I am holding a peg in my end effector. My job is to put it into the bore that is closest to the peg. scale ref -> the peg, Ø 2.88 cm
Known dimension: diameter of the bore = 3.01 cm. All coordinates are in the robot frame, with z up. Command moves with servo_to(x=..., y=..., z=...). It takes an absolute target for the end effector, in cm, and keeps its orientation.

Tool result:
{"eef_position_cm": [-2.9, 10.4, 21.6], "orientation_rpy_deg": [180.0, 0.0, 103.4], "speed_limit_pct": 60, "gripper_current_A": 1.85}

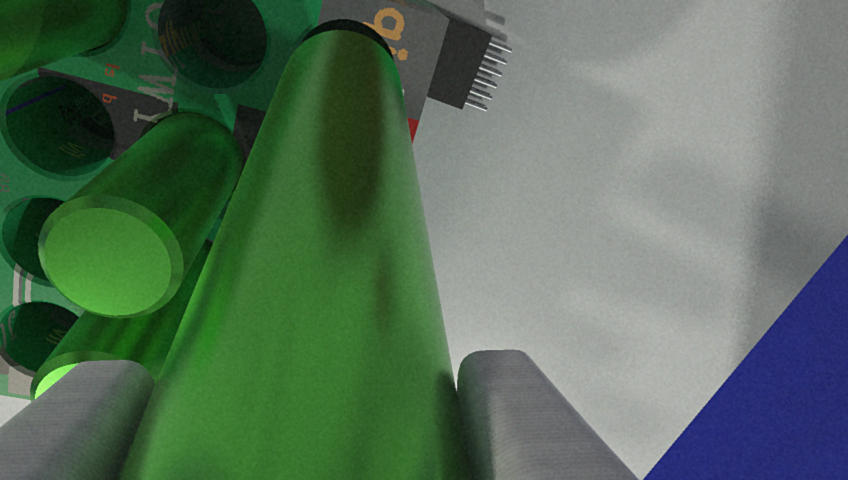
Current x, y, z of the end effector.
[-2.9, 10.4, 21.6]
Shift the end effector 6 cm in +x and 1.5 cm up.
servo_to(x=3.1, y=10.4, z=23.1)
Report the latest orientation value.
[180.0, 0.0, 103.4]
